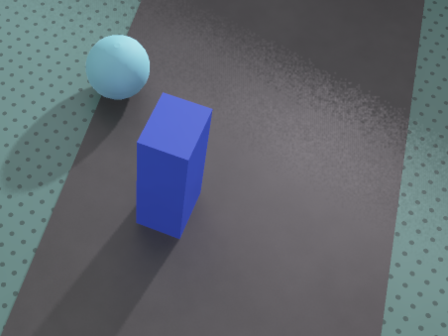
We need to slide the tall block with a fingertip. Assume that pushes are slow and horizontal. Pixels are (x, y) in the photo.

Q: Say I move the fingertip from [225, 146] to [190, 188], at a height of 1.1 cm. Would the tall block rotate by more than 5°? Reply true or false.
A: true
